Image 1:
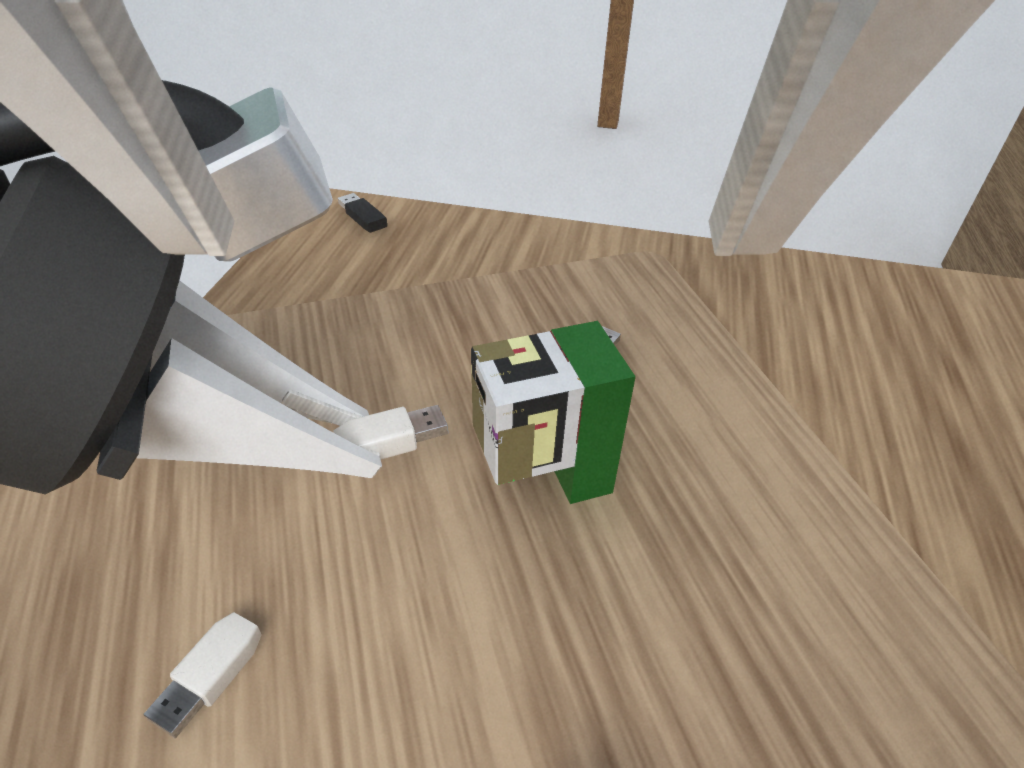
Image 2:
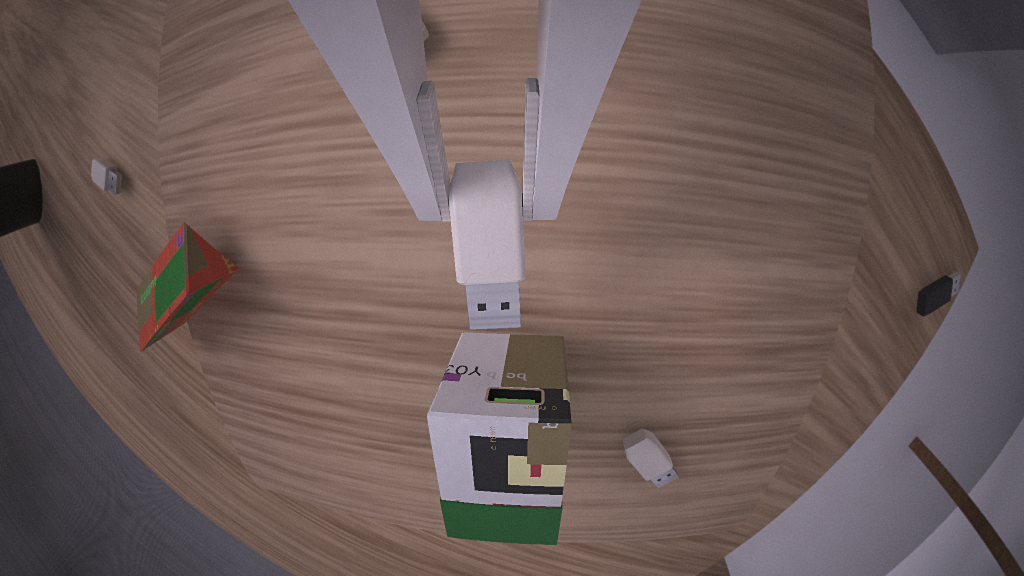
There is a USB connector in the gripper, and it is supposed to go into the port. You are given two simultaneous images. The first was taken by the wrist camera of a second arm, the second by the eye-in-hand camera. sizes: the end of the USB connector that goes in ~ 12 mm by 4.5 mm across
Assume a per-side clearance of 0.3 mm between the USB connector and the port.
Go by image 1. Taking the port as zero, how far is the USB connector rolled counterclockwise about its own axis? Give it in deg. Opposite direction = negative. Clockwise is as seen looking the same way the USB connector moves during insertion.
4

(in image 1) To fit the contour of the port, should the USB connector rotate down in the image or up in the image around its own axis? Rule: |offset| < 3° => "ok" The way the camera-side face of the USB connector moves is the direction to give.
Down

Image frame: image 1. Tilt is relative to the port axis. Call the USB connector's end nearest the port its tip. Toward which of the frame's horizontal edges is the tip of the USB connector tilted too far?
Toward the top edge

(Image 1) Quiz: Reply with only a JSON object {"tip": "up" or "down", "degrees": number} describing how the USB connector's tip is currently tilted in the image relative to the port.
{"tip": "up", "degrees": 3}

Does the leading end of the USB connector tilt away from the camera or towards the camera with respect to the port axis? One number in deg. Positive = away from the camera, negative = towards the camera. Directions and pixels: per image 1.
2

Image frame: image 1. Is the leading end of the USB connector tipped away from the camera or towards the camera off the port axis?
Away

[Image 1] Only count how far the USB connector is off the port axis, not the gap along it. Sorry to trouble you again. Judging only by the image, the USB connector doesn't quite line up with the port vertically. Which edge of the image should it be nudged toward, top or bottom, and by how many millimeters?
Top, 8 mm

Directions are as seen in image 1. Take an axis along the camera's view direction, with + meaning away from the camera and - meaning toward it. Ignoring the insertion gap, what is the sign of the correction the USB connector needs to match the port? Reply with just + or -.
-

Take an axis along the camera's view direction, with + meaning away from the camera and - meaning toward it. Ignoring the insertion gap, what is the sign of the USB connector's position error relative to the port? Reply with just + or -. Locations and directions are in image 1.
+
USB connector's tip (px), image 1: [443, 419]
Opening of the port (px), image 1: [480, 387]
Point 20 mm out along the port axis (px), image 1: [426, 398]
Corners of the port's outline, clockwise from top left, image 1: [475, 371], [485, 394], [485, 404], [475, 381]
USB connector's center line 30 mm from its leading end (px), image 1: [360, 441]
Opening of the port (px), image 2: [514, 395]
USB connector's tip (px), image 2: [495, 325]
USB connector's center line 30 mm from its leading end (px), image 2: [486, 197]
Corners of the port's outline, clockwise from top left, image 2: [489, 388], [541, 390], [541, 403], [487, 400]
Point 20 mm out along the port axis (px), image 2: [515, 320]
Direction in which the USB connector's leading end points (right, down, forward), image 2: [0.06, 0.94, 0.33]
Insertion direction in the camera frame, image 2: [0.00, 0.94, 0.34]
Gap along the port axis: 15 mm
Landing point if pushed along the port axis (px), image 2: [496, 379]
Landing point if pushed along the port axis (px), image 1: [484, 410]
